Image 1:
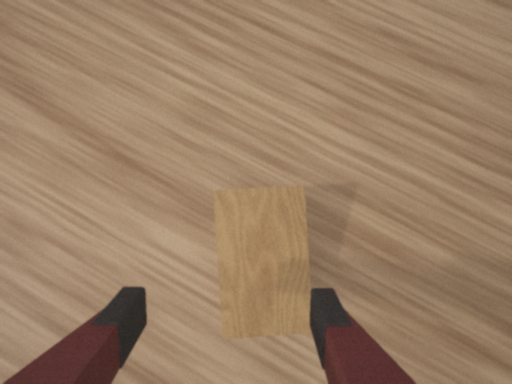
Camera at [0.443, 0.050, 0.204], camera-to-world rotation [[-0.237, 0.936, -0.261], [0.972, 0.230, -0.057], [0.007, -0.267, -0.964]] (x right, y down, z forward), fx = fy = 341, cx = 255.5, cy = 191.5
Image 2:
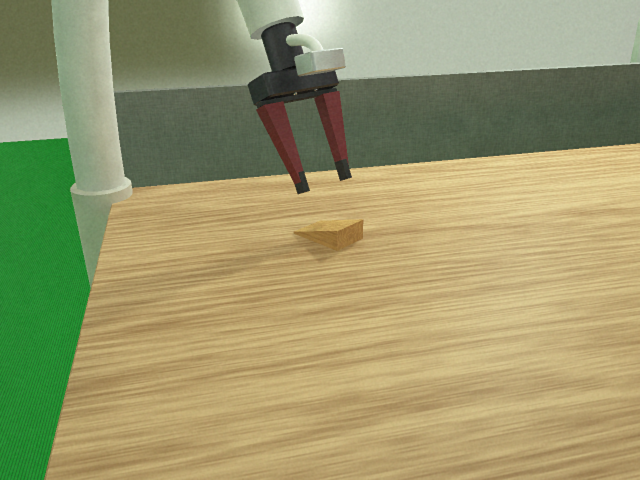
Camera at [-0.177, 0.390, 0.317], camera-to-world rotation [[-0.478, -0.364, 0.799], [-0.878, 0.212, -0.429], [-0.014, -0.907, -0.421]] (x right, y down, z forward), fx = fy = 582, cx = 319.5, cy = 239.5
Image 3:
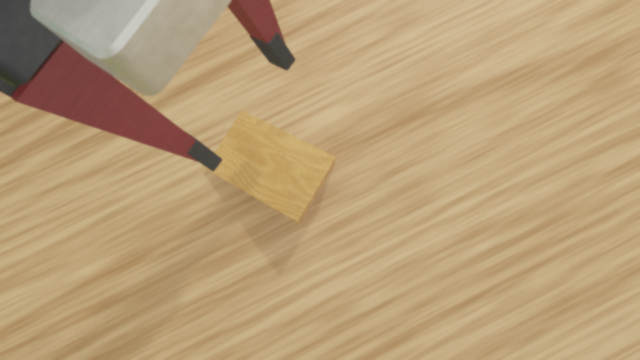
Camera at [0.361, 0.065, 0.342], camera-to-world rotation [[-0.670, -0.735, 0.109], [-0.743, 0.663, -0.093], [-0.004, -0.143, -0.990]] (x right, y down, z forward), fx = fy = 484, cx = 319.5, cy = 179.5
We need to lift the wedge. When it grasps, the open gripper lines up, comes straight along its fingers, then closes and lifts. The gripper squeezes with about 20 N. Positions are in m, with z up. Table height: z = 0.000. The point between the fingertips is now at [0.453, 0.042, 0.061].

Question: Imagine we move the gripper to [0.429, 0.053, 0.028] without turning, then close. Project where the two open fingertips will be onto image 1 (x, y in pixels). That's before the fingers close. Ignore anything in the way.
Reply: [200, 258] and [328, 259]

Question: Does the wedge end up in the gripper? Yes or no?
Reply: No
